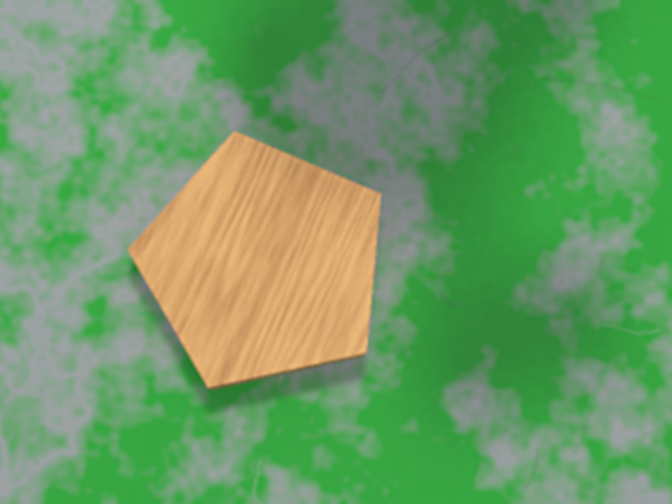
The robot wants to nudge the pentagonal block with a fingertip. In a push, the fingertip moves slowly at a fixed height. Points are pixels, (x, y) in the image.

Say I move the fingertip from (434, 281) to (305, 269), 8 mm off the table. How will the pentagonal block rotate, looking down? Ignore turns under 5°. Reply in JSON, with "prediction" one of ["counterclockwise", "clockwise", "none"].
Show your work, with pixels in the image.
In the image, it goes mostly left.
The center of mass is at (263, 265).
The push's line passes through the center of mass.
Pushing left, through the center of mass, slides it with almost no turn.
Answer: {"prediction": "none"}
